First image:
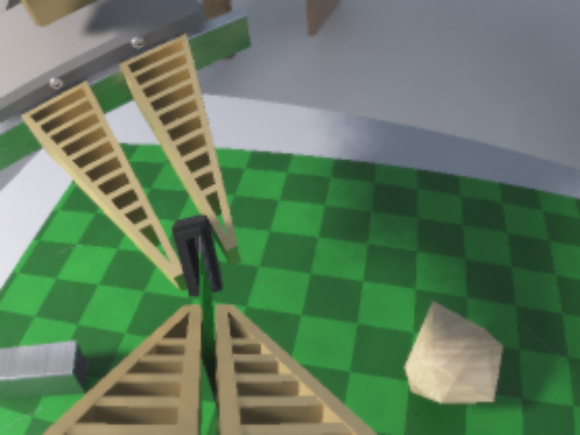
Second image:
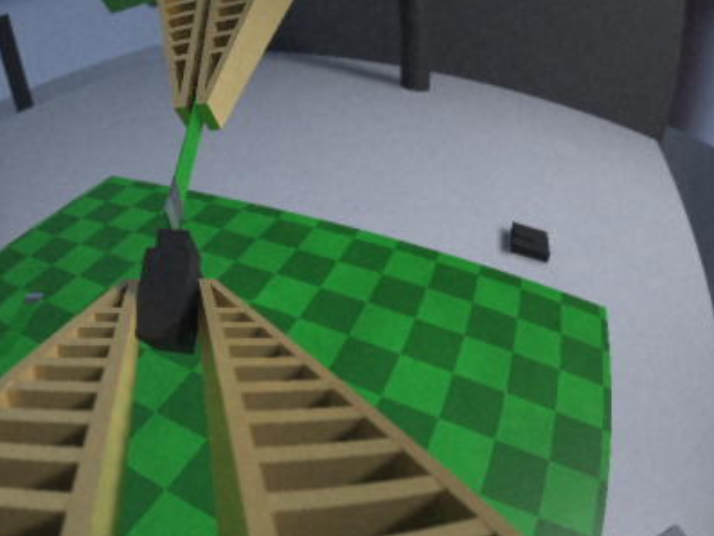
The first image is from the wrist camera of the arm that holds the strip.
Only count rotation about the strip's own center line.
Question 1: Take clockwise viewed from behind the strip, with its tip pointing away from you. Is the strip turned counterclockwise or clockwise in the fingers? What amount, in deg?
counterclockwise, 13 degrees
